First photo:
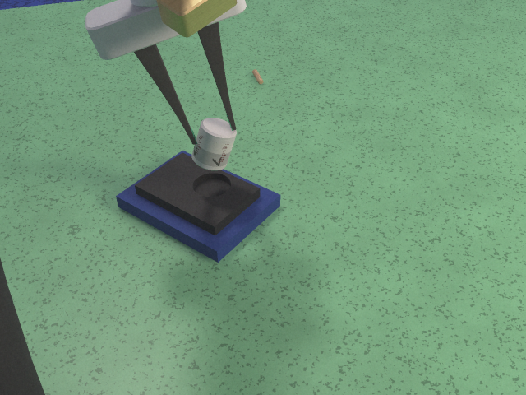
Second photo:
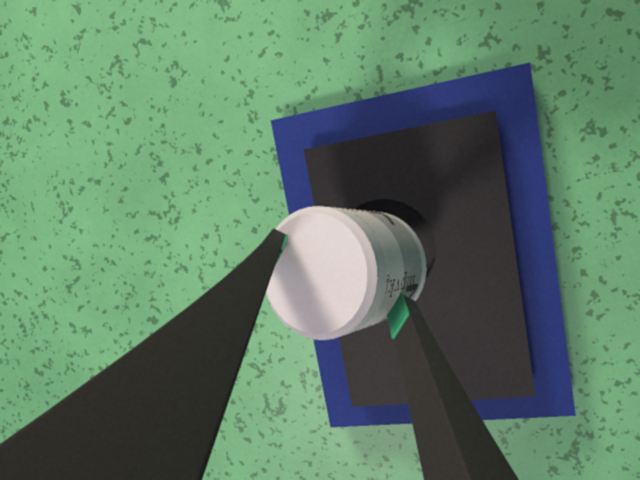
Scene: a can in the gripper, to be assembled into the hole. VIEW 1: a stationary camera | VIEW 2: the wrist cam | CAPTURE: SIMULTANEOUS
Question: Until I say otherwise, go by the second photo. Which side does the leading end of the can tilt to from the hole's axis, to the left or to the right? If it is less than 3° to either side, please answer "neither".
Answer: right
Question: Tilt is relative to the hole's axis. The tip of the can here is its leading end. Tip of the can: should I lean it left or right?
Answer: Left.
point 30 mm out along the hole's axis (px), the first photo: [209, 162]
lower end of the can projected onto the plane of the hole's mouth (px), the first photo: [211, 185]
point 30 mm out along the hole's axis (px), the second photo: [373, 265]
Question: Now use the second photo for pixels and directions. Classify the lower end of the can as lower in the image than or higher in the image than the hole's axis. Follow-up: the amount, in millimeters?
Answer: 0 mm
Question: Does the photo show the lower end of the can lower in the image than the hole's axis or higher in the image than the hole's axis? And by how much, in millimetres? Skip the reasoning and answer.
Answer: 0 mm
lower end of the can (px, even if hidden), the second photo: [376, 265]
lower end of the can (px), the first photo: [208, 161]
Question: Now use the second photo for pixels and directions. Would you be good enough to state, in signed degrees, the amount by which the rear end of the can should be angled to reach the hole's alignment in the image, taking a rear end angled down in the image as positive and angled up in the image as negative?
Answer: +8°
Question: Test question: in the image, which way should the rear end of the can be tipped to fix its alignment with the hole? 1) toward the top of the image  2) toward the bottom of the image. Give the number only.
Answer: 2
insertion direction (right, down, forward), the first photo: [0.01, 0.77, 0.64]
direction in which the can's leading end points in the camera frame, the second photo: [0.51, -0.01, 0.86]
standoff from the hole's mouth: 32 mm
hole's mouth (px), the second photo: [384, 249]
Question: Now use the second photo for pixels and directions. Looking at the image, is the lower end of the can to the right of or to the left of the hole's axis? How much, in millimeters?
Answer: 1 mm right
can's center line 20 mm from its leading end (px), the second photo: [350, 269]
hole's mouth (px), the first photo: [211, 184]
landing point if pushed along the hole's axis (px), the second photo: [387, 248]
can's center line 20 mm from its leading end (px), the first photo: [213, 145]
